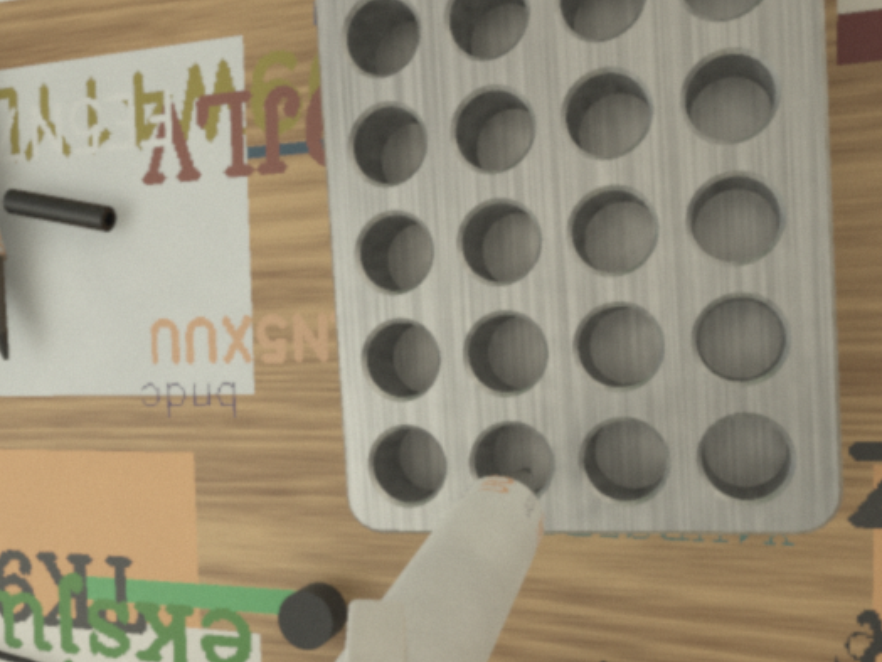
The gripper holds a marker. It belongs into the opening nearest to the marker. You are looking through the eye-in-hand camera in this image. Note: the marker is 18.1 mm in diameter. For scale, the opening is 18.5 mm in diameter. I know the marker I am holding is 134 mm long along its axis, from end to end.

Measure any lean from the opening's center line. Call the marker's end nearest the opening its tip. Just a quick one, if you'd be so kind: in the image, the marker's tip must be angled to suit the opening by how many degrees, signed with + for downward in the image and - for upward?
+10°

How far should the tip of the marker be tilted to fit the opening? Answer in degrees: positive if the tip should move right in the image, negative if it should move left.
+2°

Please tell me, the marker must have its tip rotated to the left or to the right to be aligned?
To the right.

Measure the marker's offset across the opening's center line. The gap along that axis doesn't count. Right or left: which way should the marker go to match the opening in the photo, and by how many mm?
Left, 5 mm
